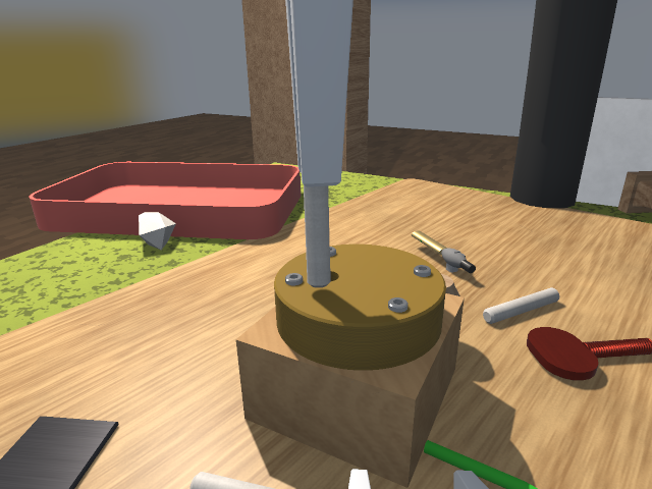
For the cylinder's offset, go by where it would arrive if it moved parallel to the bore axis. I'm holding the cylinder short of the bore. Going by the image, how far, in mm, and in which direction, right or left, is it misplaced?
3 mm, left

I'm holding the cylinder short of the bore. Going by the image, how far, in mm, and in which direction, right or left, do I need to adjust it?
3 mm, right

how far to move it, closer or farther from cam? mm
farther, 12 mm

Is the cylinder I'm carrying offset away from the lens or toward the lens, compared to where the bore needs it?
It's offset toward the lens.

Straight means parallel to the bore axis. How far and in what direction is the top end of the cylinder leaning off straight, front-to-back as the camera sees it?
7° away from the camera
